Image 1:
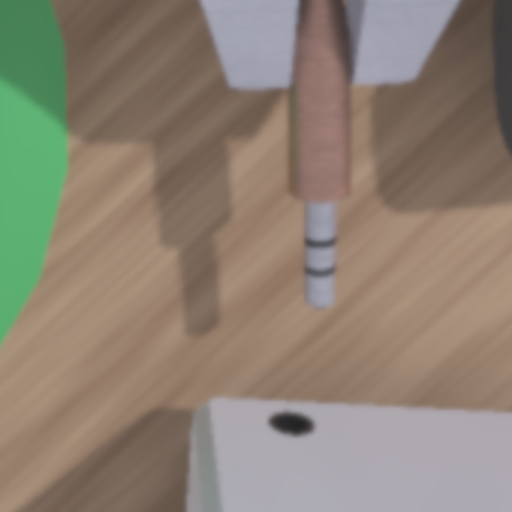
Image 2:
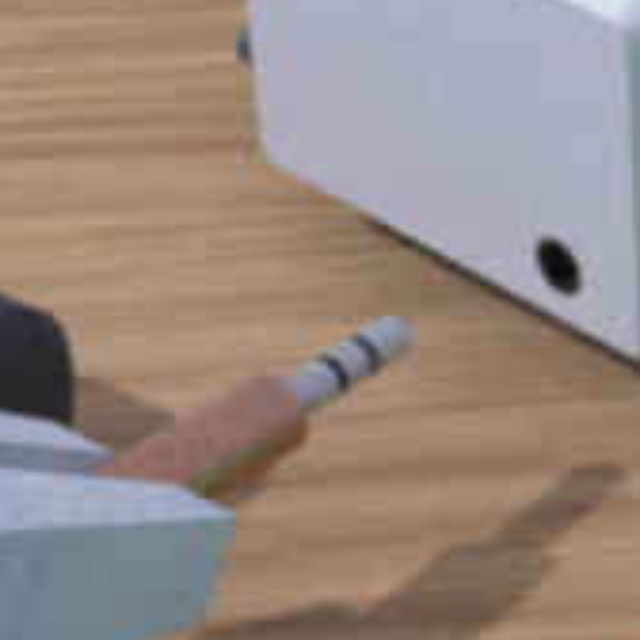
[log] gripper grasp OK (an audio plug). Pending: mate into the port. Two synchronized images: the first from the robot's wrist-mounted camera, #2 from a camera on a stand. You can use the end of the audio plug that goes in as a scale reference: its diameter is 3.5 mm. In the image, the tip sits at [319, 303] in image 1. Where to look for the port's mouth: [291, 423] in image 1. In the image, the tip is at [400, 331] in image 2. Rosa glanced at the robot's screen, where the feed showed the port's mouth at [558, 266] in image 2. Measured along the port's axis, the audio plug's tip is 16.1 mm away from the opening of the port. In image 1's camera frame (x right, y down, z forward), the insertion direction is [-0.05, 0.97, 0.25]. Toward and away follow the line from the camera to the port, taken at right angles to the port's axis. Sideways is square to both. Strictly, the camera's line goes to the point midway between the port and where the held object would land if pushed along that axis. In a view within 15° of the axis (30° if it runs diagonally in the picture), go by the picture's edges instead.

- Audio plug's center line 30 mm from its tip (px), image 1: [319, 54]
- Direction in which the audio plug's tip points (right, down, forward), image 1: [0.05, 0.96, 0.29]
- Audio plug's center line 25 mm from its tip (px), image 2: [171, 477]
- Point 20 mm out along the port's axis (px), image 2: [379, 373]
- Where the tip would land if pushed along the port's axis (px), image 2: [543, 247]
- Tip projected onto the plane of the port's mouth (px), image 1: [307, 429]
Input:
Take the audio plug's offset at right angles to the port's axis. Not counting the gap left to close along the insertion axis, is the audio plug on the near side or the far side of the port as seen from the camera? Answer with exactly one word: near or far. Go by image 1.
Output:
near
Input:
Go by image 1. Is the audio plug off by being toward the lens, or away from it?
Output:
Toward the lens, 0.9 mm.
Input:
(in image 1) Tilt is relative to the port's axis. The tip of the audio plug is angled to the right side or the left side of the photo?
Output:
It is angled to the right side.
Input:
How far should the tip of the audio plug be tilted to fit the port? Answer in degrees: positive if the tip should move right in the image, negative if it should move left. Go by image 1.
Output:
-5°
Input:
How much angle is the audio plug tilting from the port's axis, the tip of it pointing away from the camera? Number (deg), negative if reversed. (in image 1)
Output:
3
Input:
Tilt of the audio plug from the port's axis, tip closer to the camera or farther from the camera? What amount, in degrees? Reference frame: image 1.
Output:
Farther, 3°
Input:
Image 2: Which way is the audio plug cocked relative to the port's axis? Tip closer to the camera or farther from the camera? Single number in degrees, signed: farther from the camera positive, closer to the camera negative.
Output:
6
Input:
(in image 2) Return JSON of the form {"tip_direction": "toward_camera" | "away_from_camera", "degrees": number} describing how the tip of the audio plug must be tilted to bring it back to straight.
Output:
{"tip_direction": "toward_camera", "degrees": 6}
